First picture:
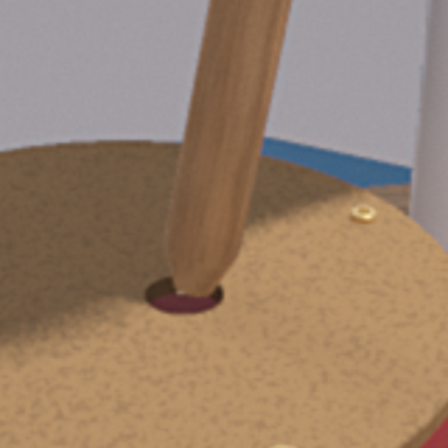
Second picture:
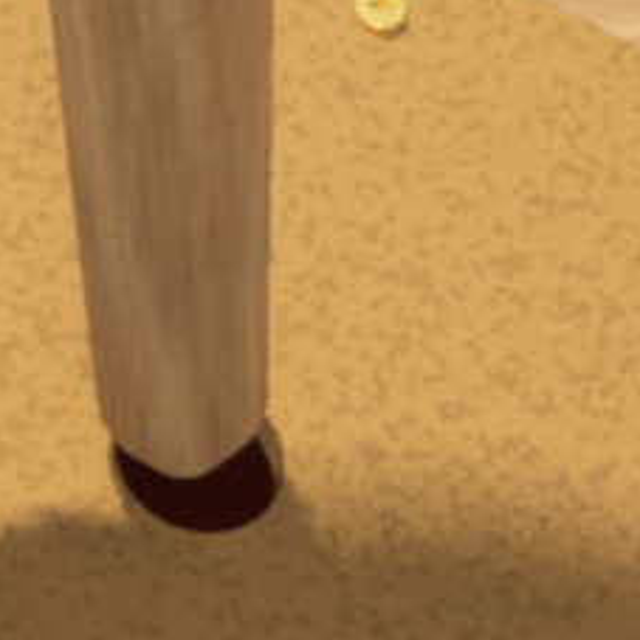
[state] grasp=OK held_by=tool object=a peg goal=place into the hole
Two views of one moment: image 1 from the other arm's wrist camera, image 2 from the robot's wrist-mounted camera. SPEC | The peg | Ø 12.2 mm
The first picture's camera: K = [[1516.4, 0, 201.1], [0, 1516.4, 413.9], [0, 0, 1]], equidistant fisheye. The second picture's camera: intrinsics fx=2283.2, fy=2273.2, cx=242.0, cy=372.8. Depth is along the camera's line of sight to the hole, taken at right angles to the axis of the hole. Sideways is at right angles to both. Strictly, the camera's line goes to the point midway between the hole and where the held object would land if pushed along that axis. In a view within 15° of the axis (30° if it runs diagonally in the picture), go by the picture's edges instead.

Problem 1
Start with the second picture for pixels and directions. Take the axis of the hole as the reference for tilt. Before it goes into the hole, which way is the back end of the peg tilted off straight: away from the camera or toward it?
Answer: The back end is tilted 5° toward the camera.

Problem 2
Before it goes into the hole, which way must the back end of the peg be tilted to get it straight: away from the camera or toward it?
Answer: The back end must be tilted 5° away from the camera.

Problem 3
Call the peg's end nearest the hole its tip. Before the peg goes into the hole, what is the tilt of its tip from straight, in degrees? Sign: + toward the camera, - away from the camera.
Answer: -5°

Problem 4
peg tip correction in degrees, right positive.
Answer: -12

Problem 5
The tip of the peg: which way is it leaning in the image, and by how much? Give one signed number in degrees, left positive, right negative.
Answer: -12°

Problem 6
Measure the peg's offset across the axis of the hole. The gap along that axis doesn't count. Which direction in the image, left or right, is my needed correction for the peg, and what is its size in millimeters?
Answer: Right, 1.5 mm
